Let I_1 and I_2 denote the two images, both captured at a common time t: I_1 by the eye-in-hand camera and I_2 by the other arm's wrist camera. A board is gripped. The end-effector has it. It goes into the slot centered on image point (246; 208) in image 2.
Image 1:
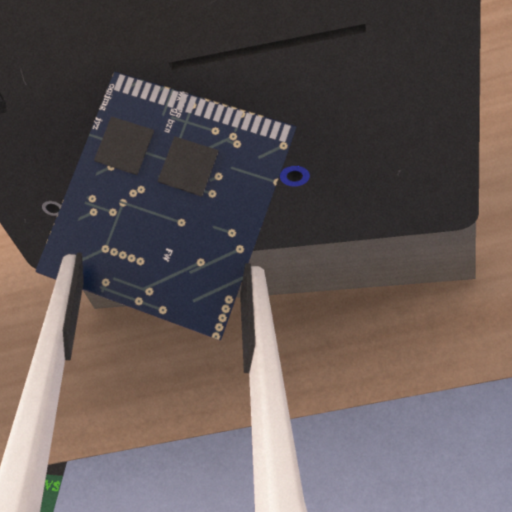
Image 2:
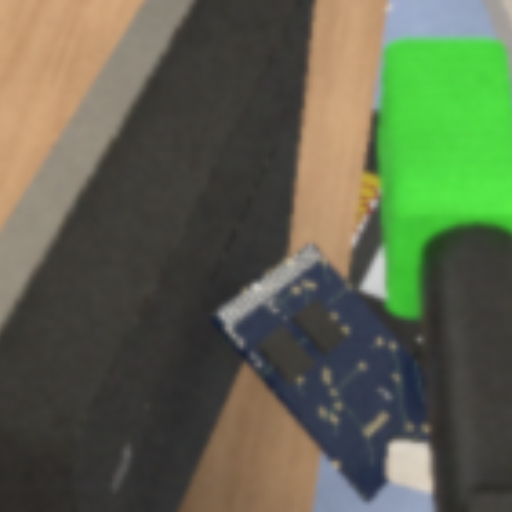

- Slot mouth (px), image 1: (263, 48)
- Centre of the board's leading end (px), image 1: (203, 99)
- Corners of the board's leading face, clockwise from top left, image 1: (114, 71), (296, 125), (295, 128), (116, 74)
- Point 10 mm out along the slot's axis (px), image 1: (261, 78)
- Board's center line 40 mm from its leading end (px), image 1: (135, 279)
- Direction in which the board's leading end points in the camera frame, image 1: [0.35, -0.93, 0.14]
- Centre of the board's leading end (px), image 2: (262, 277)
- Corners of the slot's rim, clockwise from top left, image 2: (278, 139), (277, 145), (211, 283), (211, 277)
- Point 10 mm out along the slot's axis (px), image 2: (291, 222)
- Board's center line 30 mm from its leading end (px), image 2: (361, 392)
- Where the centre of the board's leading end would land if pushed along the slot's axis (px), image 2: (223, 265)
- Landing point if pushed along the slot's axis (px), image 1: (206, 73)

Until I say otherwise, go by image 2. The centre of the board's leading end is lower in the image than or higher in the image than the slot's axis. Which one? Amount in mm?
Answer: Lower, 12.5 mm

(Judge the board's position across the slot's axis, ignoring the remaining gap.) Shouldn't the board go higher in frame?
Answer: Yes

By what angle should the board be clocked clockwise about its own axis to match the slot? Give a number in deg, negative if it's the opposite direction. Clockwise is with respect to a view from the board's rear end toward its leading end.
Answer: -19

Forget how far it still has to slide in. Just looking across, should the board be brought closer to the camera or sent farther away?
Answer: farther away

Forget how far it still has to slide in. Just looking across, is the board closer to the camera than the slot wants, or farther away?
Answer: closer

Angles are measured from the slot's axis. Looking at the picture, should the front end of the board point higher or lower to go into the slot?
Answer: lower

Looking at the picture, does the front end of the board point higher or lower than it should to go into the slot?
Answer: higher

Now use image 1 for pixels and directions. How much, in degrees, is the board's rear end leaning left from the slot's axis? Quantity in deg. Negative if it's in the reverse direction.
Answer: 15

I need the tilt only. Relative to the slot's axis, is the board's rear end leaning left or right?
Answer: Left
